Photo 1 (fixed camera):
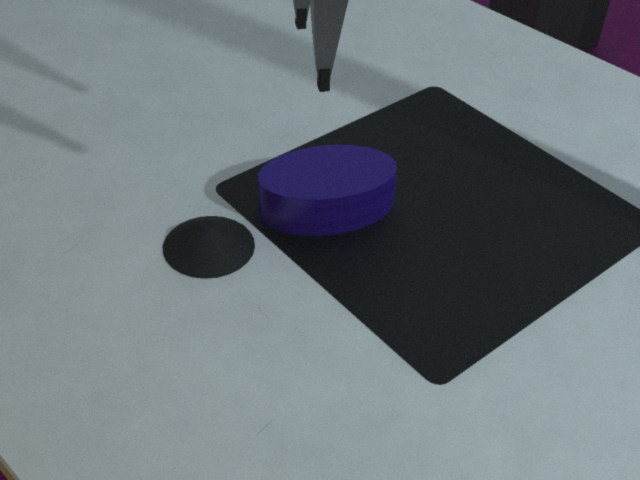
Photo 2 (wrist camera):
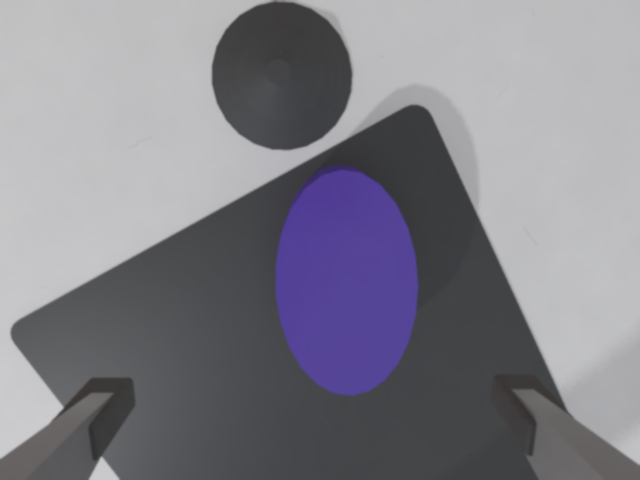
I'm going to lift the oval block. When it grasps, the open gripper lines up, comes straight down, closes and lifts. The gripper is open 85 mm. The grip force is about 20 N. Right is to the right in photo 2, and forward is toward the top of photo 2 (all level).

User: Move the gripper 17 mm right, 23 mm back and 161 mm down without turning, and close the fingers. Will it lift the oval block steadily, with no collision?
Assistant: Yes.

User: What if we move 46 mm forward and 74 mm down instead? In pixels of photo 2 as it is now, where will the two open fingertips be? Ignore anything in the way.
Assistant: (201, 171) and (424, 171)

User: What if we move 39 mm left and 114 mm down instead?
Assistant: (149, 259) and (320, 259)

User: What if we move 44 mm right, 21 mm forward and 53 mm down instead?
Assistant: (318, 248) and (561, 247)
